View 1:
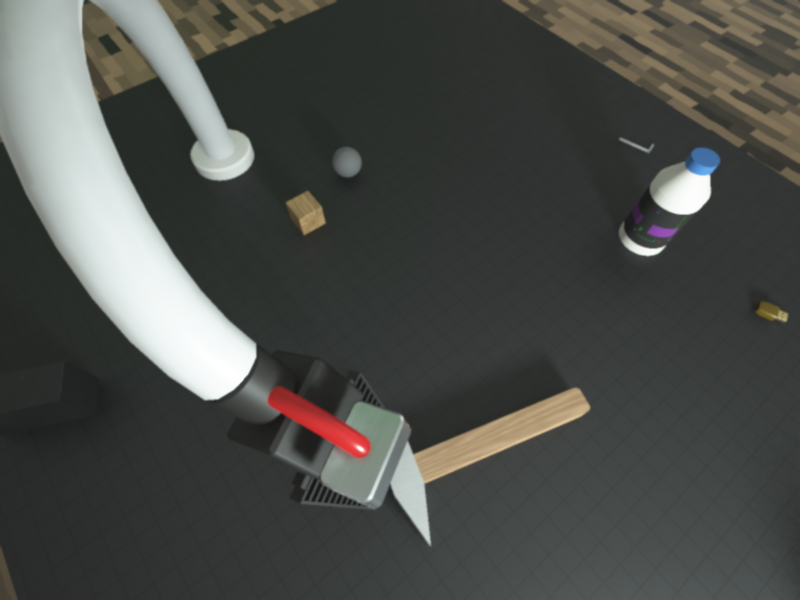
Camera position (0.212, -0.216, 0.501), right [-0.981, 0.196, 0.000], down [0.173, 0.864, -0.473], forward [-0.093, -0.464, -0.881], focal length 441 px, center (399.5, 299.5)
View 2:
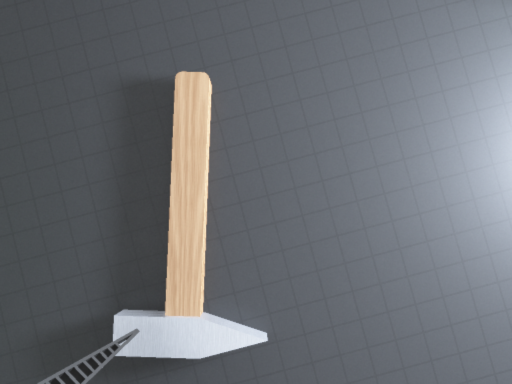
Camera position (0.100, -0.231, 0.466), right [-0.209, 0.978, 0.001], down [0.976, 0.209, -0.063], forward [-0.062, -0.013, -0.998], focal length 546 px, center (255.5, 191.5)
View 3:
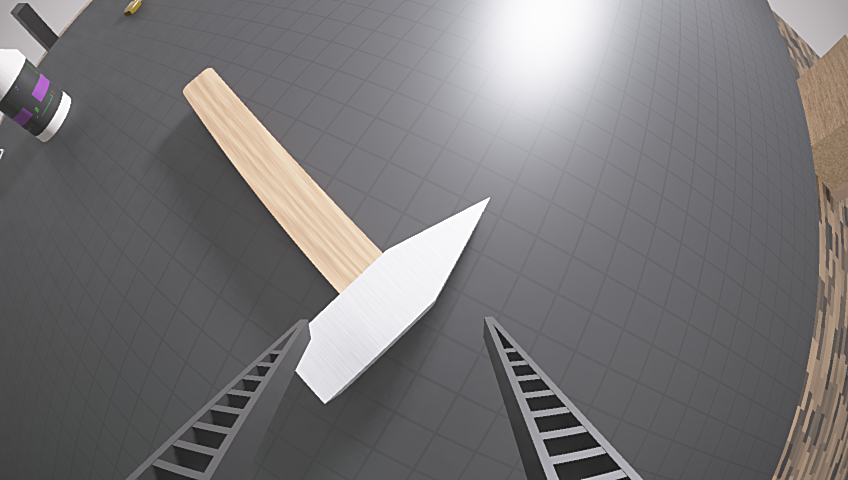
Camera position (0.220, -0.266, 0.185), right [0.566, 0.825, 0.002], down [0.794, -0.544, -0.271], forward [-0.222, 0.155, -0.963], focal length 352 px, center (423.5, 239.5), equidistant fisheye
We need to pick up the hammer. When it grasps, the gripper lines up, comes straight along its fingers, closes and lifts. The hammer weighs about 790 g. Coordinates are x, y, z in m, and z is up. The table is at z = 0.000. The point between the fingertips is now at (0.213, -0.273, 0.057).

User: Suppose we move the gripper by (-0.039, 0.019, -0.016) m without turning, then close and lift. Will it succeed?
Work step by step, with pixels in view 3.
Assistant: Open fingertips: (313, 230) and (459, 226)
Their height above the table: 0.042 m
Way in: clear.
Between the pads: nothing. They close 0.010 m short of it.
Answer: No.

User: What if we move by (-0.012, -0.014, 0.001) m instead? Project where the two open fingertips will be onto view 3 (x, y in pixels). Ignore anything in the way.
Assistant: (264, 321) and (432, 322)

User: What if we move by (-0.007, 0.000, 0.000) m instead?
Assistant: (300, 313) and (472, 311)

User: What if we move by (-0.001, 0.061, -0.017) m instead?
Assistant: (442, 249) and (581, 245)

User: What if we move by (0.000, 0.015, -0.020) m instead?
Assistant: (353, 311) and (504, 306)
